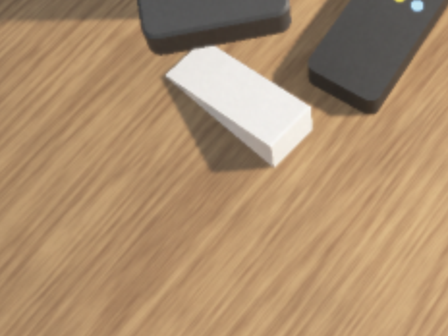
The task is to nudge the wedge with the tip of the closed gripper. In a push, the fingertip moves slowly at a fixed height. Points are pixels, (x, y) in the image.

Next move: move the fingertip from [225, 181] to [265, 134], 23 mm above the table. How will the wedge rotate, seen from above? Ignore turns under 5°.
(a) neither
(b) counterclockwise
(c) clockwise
b
